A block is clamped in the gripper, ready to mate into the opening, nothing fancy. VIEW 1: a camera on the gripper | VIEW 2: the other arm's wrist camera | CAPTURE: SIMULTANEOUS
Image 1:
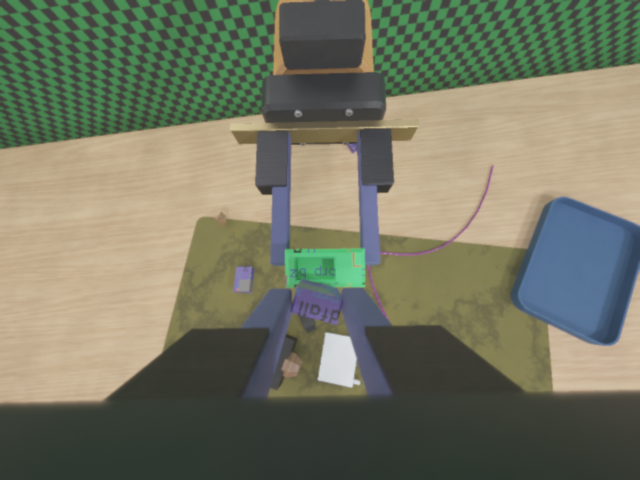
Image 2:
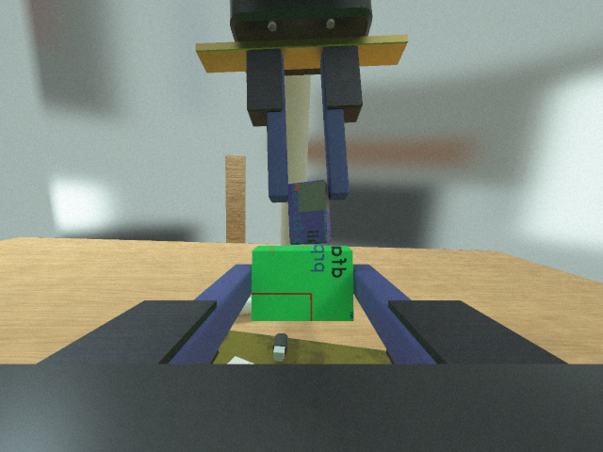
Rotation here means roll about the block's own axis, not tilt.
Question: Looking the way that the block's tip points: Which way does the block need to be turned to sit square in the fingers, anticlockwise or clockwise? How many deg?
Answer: anticlockwise, 16 deg
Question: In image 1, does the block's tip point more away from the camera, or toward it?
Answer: away
